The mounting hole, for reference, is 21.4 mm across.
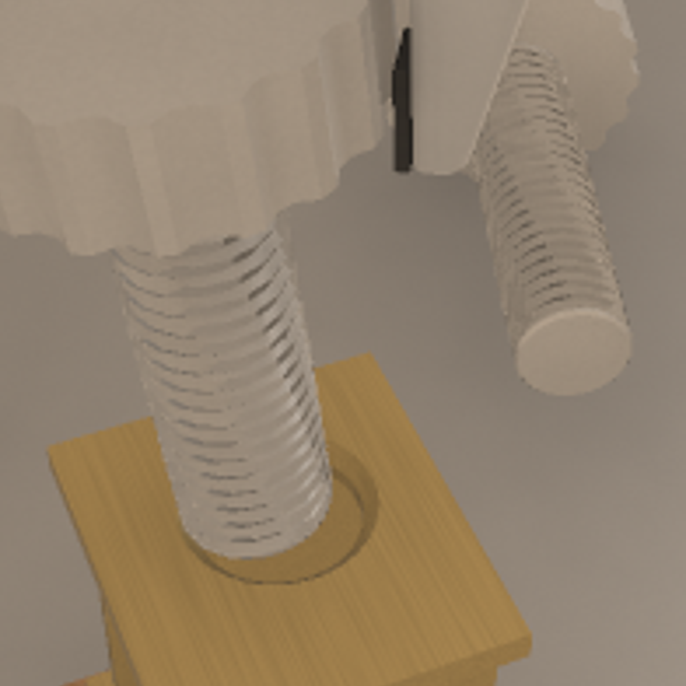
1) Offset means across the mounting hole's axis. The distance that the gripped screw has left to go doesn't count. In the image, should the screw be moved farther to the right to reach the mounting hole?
Yes

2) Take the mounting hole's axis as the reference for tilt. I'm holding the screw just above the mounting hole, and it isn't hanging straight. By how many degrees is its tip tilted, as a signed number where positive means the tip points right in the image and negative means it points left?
5°

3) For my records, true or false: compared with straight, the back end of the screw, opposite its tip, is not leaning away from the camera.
True

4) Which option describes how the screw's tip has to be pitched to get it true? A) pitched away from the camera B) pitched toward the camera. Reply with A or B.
B

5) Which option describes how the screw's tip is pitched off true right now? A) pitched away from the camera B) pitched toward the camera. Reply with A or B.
A
